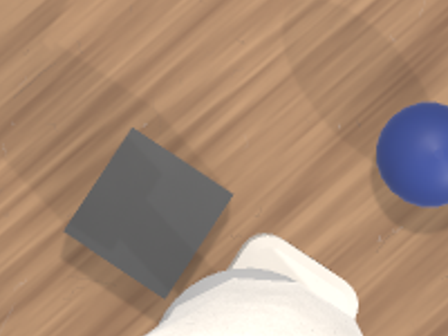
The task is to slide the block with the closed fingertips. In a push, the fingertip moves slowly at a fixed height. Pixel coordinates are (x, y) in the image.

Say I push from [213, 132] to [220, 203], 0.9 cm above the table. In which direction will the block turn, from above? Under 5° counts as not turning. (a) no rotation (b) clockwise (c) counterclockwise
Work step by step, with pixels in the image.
In the image, it goes mostly down.
The center of mass is at [149, 211].
The push's line passes right of the center of mass.
Pushing down, right of the center of mass, turns it clockwise.
Answer: b
